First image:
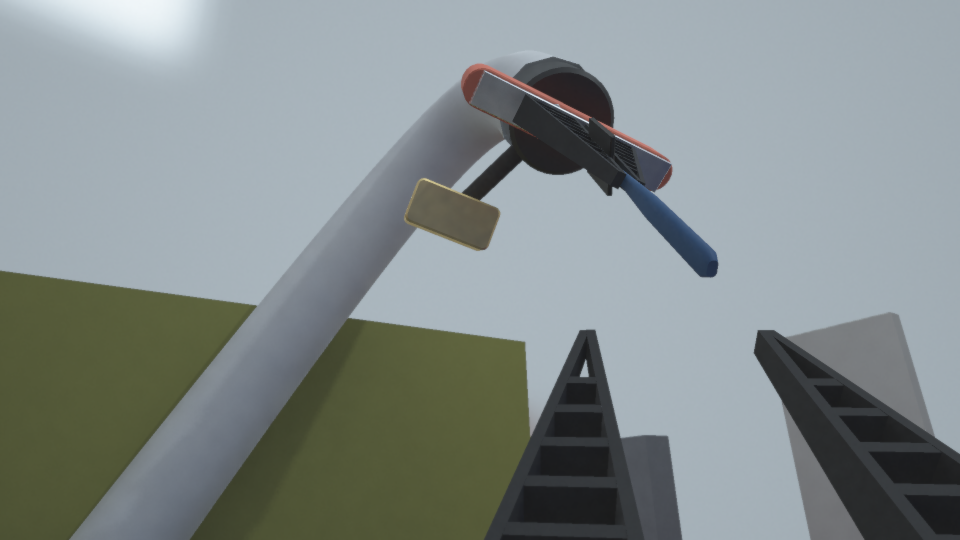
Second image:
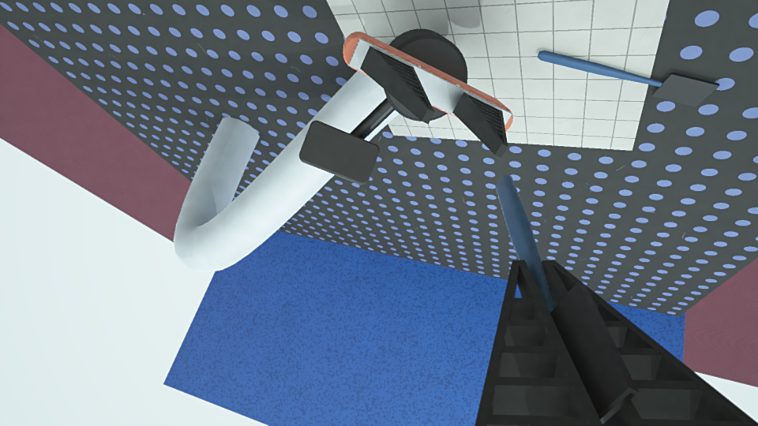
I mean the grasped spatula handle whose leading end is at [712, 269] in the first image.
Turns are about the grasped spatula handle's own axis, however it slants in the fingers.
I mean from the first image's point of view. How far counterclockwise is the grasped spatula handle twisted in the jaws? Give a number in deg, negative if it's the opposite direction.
+29

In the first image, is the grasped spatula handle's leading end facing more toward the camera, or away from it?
Toward
